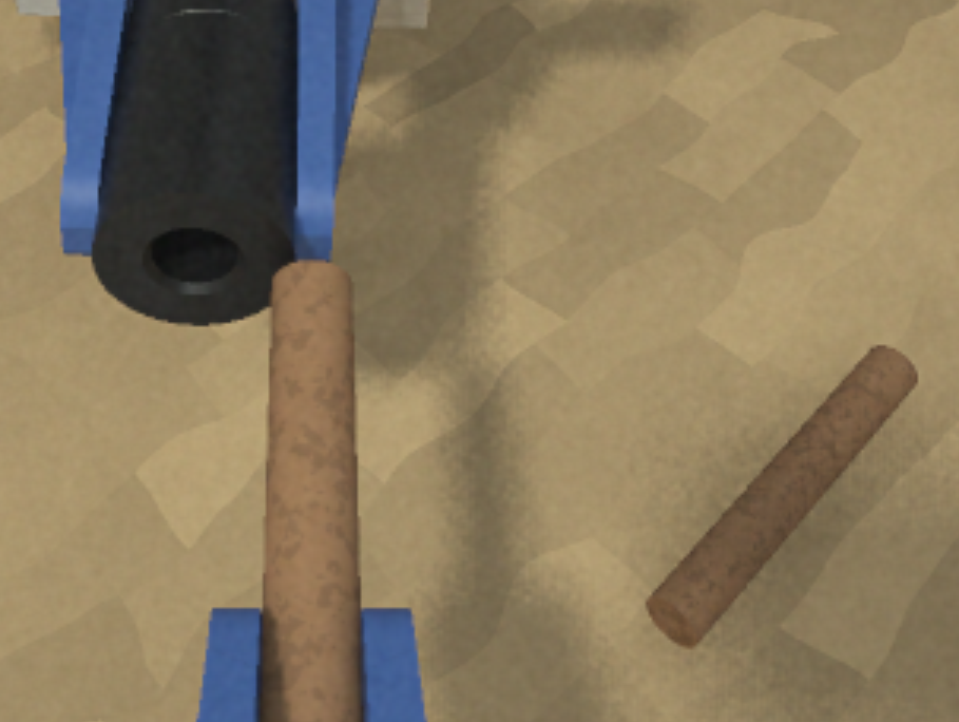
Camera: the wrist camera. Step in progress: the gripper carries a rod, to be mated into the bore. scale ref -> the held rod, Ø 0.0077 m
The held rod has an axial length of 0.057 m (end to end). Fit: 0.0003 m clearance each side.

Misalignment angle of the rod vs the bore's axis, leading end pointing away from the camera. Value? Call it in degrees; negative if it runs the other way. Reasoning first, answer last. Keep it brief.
Leading end at (311, 284)
30 mm back along its center line: (311, 602)
If it were straight, that would be at (312, 592)
The difference has a component of 10.7 px away from the camera
At about 6.3 px/mm, that's 10.7 / 6.3 = 1.7 mm
Its tail end leans asin(1.7 / 30) = 3° that way, so its leading end points towards the camera
So: -3
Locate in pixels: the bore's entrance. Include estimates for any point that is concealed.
(193, 262)
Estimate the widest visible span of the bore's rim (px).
86
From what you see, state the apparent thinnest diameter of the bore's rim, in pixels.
56
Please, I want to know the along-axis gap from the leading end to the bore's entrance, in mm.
1.8
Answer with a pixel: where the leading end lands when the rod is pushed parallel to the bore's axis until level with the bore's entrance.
(311, 269)
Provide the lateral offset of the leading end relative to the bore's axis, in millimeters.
11.4
